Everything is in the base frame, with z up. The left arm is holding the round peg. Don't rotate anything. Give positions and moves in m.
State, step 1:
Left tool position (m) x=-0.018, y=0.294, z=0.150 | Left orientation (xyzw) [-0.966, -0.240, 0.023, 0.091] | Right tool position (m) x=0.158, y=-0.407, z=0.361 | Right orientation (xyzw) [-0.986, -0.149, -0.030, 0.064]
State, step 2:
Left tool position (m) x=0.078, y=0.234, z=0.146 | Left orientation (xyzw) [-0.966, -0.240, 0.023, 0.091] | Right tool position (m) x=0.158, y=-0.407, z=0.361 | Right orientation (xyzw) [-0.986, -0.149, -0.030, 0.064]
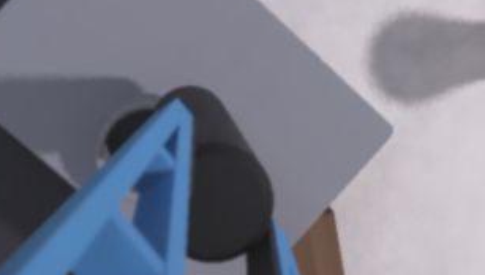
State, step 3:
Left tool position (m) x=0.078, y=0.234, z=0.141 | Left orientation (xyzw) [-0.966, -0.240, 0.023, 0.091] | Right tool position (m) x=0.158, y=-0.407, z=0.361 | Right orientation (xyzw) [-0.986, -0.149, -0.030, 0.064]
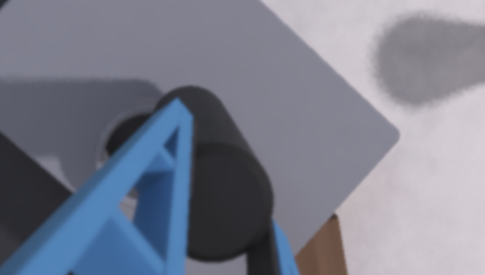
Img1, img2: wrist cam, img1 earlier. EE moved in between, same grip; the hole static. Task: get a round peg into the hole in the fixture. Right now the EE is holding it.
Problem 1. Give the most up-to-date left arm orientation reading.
[-0.966, -0.240, 0.023, 0.091]
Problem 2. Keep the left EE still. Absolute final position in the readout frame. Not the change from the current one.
x=0.078, y=0.234, z=0.141
